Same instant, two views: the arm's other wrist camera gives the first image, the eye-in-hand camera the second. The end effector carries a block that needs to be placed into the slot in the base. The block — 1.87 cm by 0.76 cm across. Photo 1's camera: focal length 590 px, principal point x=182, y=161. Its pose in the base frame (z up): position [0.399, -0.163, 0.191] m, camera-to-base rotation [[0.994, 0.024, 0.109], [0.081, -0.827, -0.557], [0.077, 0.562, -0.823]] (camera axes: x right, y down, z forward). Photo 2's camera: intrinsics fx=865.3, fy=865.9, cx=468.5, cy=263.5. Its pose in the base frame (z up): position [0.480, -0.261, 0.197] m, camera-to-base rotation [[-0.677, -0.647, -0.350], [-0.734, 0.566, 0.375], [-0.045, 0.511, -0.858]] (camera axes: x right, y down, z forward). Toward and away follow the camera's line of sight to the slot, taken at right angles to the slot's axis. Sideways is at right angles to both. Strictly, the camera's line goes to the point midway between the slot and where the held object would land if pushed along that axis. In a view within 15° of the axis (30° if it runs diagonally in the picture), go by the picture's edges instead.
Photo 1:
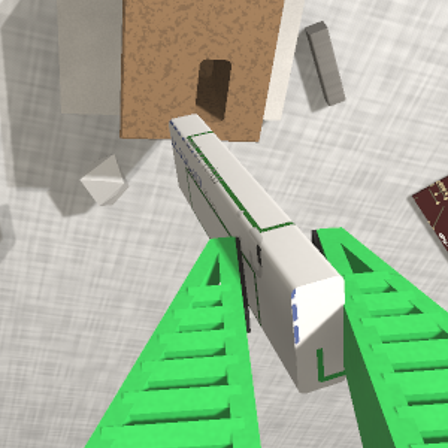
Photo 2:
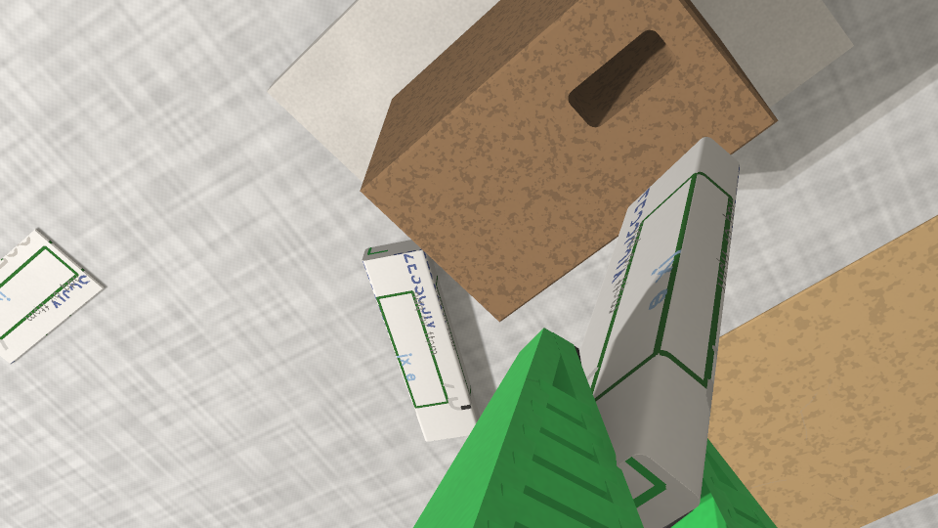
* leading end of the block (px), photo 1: x=188, y=152
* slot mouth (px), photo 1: x=212, y=92
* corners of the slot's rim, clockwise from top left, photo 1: x=200, y=58, x=232, y=60, x=223, y=122, x=193, y=121
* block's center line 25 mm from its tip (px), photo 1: x=220, y=196
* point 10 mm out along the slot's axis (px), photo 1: x=216, y=109
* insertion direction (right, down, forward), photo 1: [-0.08, -0.56, 0.82]
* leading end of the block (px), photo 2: x=681, y=189
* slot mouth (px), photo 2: x=621, y=80
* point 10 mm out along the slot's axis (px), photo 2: x=627, y=98
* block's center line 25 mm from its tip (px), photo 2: x=662, y=271
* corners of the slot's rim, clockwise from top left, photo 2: x=563, y=97, x=651, y=25, x=681, y=62, x=594, y=131
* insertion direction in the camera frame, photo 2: [0.04, -0.51, 0.86]
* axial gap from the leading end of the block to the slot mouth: 31.7 mm
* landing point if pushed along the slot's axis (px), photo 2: x=653, y=116
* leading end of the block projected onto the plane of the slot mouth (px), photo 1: x=179, y=91
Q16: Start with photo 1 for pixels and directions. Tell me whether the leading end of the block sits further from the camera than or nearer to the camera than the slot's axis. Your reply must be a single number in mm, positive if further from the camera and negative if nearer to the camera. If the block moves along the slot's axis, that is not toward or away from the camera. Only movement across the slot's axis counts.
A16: -2.4
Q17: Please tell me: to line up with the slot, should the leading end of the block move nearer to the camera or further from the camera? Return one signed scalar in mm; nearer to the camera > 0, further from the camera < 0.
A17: -2.4
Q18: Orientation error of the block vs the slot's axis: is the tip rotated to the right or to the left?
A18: left
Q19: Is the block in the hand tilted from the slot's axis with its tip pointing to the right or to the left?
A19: left
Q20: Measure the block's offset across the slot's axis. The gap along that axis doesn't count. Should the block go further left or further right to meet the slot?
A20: right
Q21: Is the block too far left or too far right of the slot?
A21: left
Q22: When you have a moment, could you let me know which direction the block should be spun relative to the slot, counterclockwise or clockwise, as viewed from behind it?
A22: Clockwise
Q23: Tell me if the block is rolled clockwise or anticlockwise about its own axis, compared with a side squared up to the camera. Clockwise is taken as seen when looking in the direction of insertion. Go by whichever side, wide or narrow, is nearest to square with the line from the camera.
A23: clockwise
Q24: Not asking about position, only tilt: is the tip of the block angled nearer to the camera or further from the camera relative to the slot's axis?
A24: further
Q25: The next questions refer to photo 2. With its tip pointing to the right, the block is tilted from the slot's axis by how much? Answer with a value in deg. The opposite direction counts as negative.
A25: 14
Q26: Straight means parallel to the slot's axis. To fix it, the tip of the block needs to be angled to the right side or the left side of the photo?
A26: It needs to be angled to the left side.
